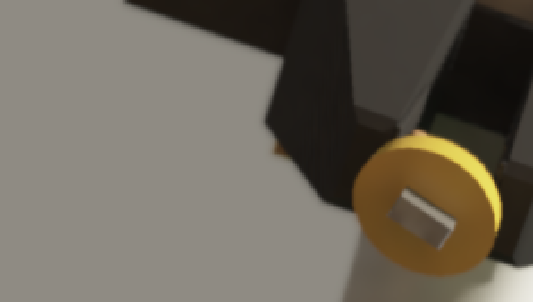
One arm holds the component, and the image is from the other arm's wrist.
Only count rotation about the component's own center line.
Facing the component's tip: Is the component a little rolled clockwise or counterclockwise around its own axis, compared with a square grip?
clockwise
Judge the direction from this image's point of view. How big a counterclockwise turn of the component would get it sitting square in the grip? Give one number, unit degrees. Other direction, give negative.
15
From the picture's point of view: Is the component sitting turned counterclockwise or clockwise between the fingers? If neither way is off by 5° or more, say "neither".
clockwise
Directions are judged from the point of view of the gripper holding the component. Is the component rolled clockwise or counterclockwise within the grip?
counterclockwise
